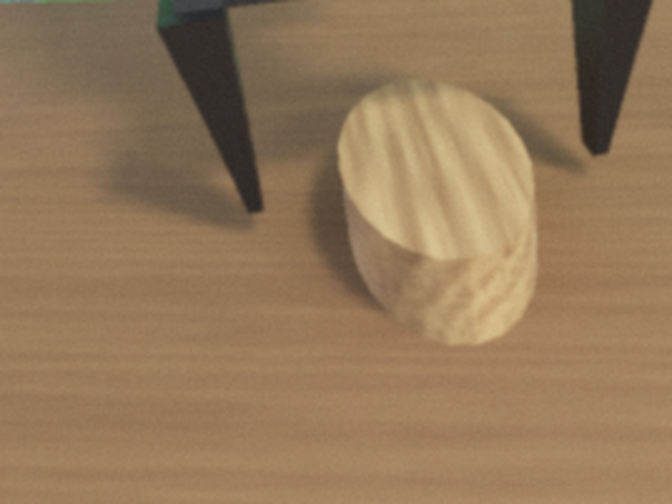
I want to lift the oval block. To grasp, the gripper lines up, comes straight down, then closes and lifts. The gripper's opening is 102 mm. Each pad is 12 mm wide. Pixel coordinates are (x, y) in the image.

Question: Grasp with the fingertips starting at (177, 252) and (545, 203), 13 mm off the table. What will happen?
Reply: It's held firmly, and lifts cleanly.
